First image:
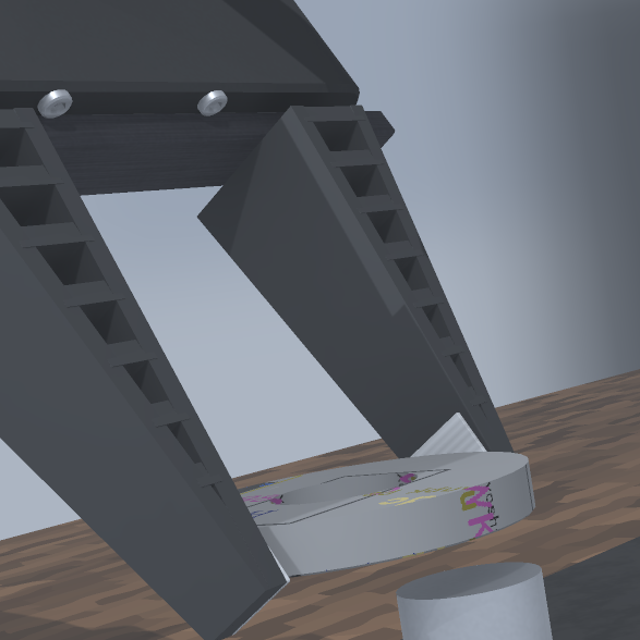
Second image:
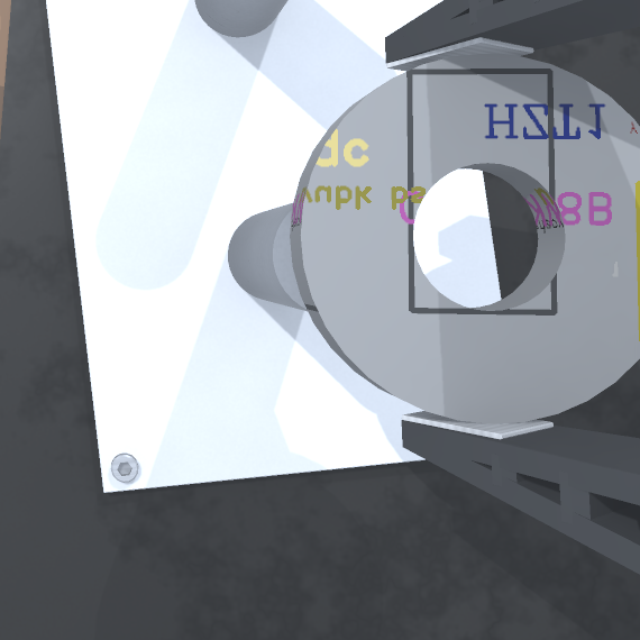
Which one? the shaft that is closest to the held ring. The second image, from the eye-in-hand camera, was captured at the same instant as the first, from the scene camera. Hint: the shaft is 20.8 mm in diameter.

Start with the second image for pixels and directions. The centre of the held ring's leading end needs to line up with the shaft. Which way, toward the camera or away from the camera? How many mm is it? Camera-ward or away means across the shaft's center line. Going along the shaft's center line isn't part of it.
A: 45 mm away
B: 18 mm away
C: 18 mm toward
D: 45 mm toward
C
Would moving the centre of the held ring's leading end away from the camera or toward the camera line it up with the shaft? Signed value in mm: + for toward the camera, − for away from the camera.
18
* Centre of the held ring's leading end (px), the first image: x=351, y=535
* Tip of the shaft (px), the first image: x=468, y=580
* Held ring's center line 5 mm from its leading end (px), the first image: x=346, y=501
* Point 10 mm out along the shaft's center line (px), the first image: x=458, y=510
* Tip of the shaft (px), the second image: x=335, y=254
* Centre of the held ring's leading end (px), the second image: x=466, y=238
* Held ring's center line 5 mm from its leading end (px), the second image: x=482, y=237
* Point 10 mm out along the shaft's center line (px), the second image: x=355, y=254
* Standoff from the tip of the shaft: 8 mm
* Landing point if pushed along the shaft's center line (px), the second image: x=444, y=239
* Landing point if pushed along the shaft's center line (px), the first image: x=359, y=587
